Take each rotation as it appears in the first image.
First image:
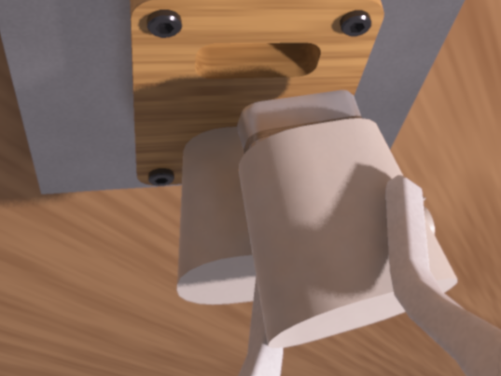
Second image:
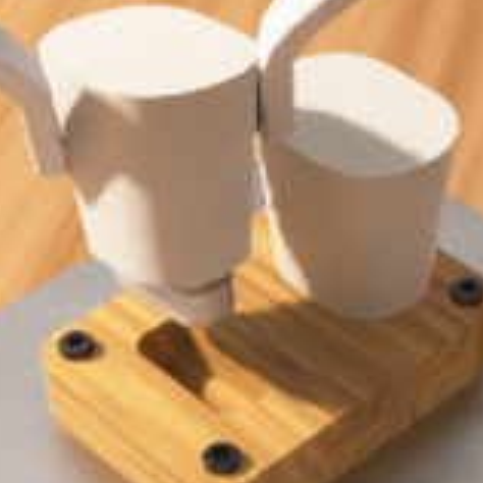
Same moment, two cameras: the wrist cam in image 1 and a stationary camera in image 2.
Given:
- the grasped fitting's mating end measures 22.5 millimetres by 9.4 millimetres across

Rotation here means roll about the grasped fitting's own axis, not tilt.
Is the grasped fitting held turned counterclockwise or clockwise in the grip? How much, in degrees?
Counterclockwise, 30°
